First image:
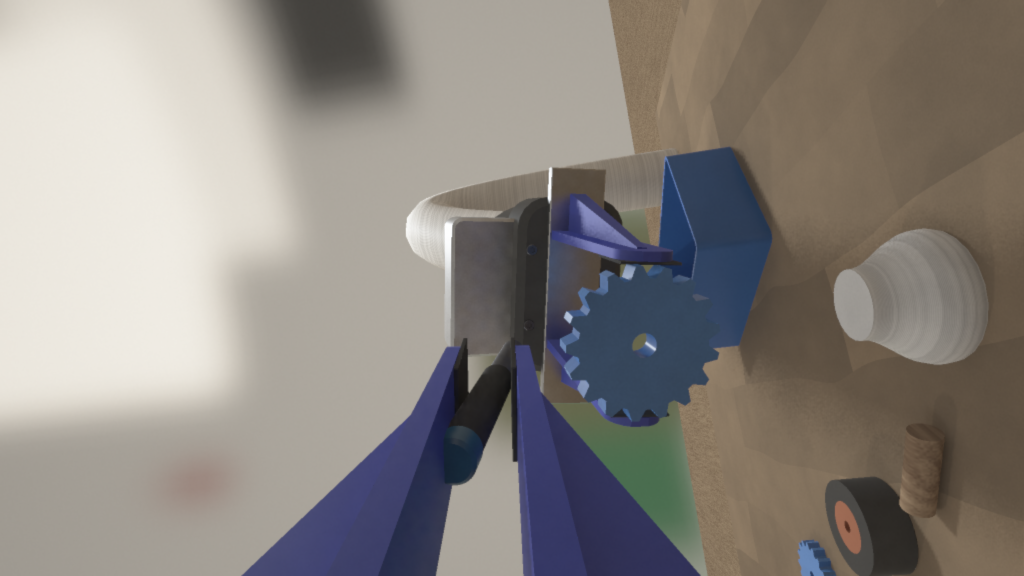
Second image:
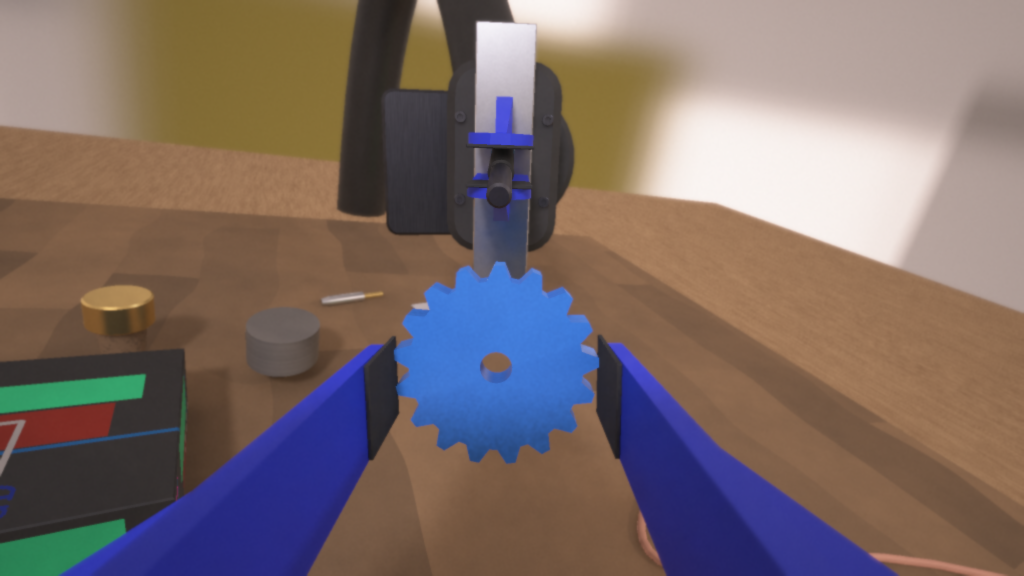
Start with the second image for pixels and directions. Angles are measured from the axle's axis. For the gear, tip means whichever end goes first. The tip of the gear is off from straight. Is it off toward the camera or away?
away
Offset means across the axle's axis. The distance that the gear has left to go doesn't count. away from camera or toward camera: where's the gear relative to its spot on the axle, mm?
away from camera, 33.8 mm
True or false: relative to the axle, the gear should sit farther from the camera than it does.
False
